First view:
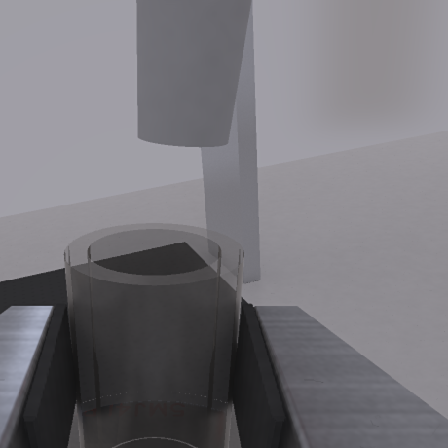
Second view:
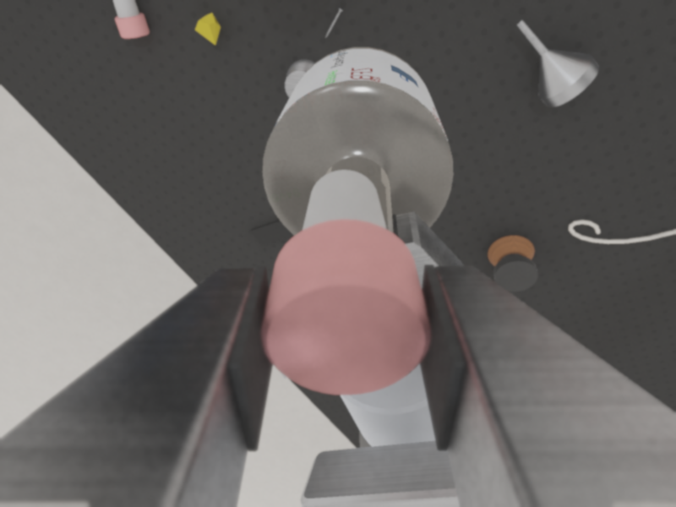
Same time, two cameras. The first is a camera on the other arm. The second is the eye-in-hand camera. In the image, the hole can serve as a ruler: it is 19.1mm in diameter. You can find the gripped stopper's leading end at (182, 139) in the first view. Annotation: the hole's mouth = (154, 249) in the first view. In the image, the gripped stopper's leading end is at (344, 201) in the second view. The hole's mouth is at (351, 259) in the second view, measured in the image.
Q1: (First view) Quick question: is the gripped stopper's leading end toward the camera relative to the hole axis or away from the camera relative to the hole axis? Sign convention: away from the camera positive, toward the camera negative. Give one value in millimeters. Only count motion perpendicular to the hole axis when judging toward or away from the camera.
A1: +25.2
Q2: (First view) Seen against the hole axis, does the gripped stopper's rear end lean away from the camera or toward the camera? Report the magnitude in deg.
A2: 0°
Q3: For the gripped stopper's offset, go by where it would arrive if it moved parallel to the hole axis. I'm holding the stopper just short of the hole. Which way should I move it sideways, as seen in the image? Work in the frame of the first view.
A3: Left.
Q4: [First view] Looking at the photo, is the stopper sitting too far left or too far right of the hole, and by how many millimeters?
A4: Too far right, 4.3 mm
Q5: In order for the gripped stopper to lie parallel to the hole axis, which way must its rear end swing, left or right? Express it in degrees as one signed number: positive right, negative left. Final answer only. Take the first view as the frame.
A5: -3
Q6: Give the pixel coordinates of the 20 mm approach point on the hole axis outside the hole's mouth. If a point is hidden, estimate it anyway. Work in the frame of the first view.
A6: (154, 98)
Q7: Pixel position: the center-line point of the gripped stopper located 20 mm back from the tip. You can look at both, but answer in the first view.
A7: (192, 10)
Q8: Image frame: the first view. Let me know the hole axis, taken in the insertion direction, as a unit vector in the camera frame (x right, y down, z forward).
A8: [0.00, 0.90, 0.43]
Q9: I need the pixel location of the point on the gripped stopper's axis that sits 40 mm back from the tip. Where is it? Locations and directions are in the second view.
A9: (345, 319)
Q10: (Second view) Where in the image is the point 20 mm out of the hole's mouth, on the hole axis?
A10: (349, 305)
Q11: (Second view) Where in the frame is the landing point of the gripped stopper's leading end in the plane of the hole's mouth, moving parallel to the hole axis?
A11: (346, 179)
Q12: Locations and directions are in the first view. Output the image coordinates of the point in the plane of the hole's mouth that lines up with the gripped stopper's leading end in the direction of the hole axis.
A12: (181, 203)
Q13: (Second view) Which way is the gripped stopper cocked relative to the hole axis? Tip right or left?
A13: Left
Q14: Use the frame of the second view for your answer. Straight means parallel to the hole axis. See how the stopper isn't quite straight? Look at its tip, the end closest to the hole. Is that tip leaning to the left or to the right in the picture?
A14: Left
